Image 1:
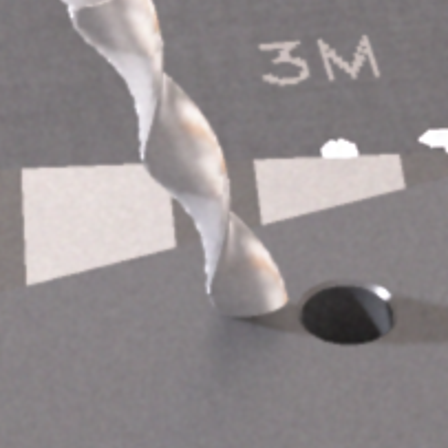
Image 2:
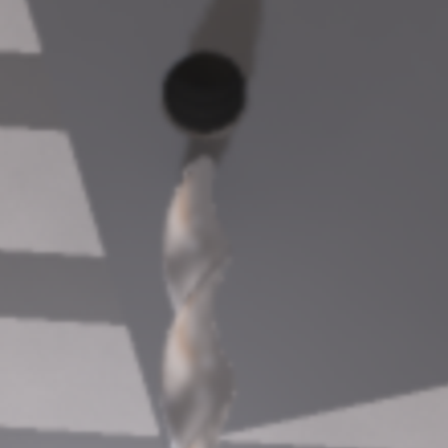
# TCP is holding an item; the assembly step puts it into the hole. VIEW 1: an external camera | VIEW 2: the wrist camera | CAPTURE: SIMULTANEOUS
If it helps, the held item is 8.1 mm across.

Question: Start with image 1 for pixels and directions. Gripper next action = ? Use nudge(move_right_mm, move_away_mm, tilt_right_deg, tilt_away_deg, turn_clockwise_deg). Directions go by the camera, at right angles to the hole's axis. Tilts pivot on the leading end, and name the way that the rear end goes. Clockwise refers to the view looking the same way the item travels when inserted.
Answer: nudge(10.3, 0.9, 20, 5, 0)
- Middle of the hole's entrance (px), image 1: (347, 311)
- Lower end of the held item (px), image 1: (253, 304)
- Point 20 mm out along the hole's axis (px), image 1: (354, 166)
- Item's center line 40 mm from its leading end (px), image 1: (123, 34)
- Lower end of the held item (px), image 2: (196, 180)
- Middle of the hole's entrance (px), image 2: (204, 95)
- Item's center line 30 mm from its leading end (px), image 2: (198, 365)
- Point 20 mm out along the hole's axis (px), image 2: (203, 149)
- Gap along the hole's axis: 1.5 mm
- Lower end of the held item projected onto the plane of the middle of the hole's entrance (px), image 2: (196, 176)
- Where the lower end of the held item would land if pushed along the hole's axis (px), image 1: (252, 314)
